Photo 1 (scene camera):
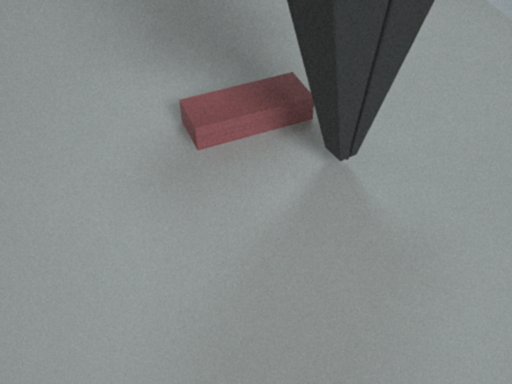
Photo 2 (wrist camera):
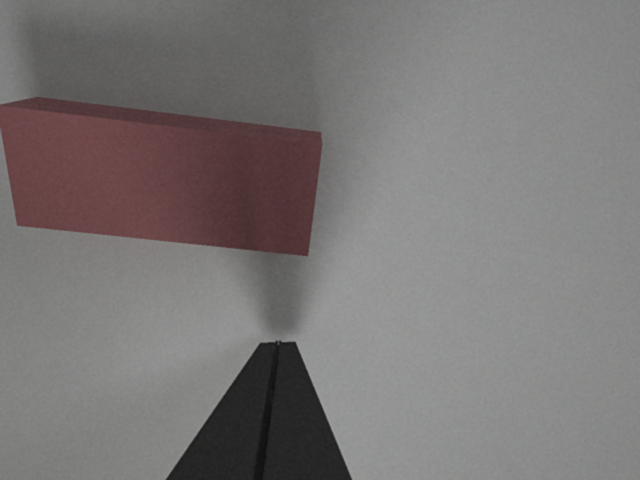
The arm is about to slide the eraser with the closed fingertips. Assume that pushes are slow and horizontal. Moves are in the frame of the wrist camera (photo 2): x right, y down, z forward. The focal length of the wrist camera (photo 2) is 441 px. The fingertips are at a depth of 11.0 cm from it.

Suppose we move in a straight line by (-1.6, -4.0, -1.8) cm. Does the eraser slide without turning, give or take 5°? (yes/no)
no

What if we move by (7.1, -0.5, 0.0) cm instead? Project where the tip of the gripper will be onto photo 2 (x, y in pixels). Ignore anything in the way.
(563, 336)

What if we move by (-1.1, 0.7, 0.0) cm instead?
(236, 384)
